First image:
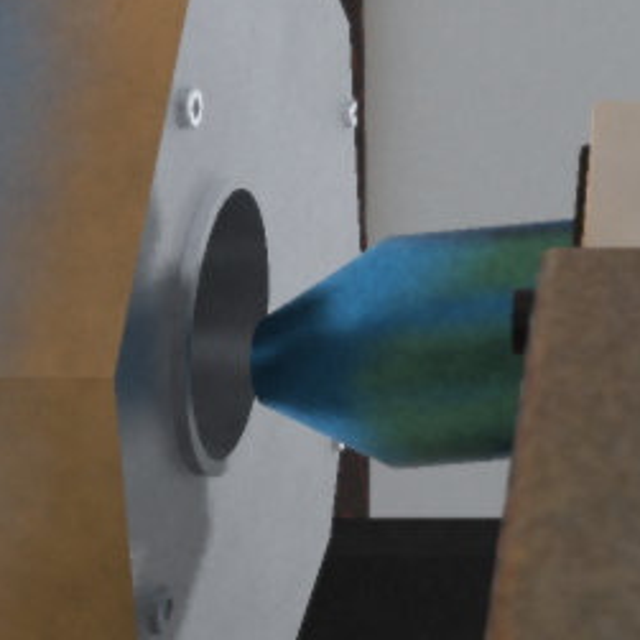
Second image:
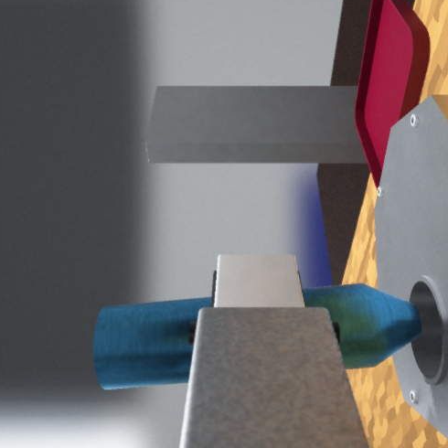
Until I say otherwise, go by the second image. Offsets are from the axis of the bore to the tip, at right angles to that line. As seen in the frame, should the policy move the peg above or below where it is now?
Below
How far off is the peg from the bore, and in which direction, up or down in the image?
2.5 mm up
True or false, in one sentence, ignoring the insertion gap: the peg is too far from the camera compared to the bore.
False, it is not too far from the camera.
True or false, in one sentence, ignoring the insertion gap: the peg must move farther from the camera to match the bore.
True, it must move farther from the camera.
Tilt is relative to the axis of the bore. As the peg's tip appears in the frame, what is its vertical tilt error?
Tip tilted up
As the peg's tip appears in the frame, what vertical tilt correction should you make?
Tip tilted down
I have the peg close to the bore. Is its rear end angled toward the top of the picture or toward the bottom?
Bottom
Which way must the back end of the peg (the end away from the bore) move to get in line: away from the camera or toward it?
Toward it
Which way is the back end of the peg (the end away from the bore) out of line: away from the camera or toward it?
Away from the camera
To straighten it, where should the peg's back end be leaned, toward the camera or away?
It should be leaned toward the camera.
